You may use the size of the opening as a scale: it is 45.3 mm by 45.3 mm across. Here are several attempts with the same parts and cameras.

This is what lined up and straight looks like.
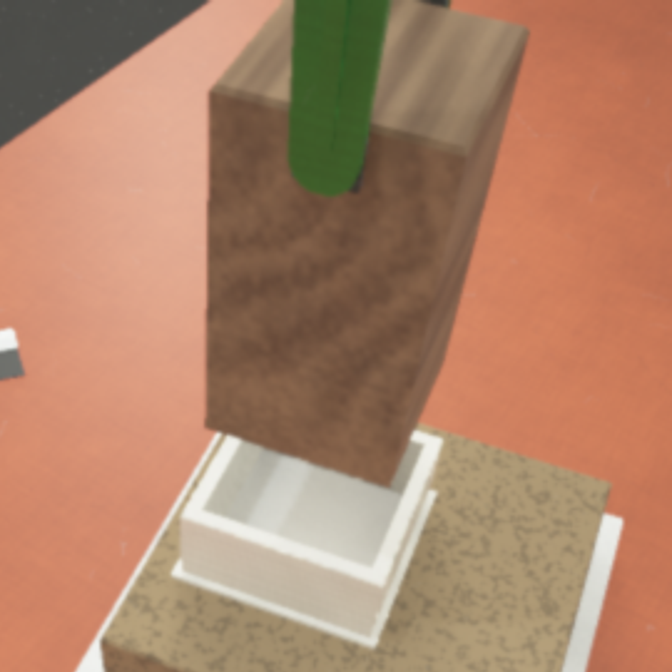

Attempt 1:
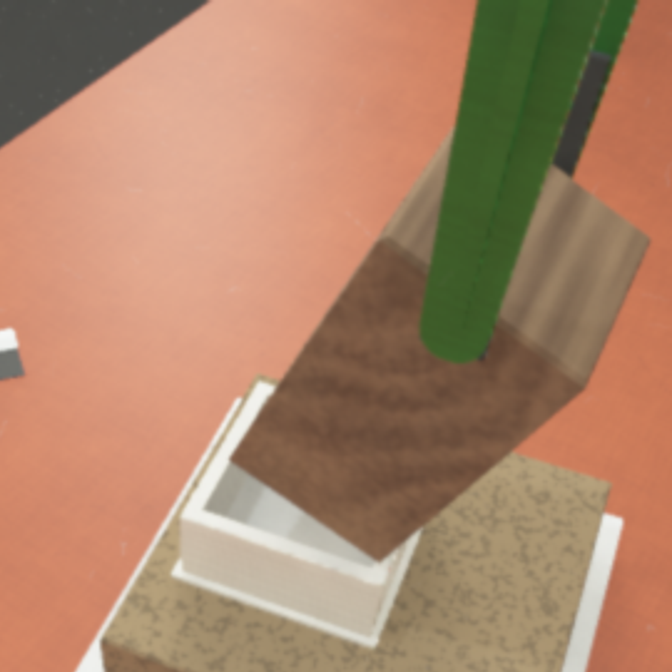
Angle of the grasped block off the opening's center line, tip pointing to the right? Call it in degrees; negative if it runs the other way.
-20
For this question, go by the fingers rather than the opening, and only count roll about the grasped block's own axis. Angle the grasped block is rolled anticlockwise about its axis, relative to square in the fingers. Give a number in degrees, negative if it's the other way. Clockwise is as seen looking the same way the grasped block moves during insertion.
1
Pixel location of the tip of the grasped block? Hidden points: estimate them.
[339, 450]
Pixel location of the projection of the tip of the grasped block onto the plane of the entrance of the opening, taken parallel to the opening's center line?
[334, 478]

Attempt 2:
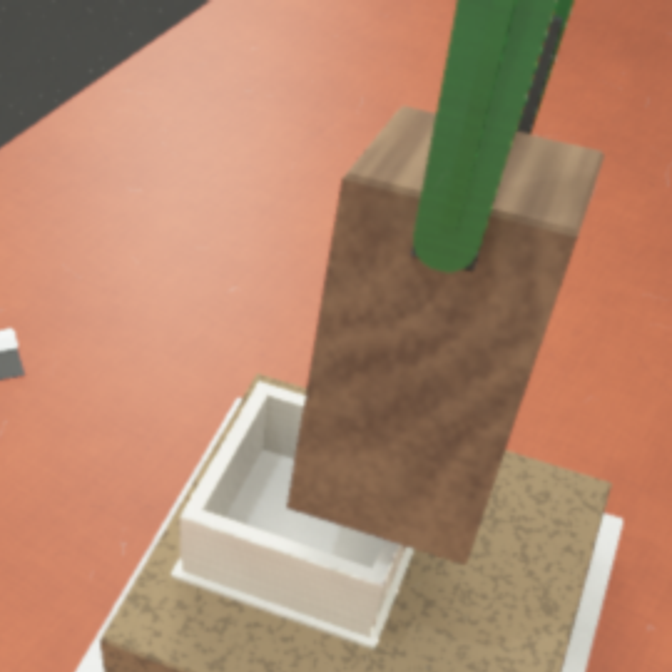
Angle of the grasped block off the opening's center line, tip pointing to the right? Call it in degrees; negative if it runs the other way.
-1
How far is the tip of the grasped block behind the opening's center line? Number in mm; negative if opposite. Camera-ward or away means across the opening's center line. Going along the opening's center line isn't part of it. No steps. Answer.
-4
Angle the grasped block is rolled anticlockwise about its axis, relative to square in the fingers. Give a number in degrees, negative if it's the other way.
0
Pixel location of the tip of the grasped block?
[397, 487]
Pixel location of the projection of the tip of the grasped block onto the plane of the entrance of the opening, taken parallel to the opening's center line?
[393, 501]
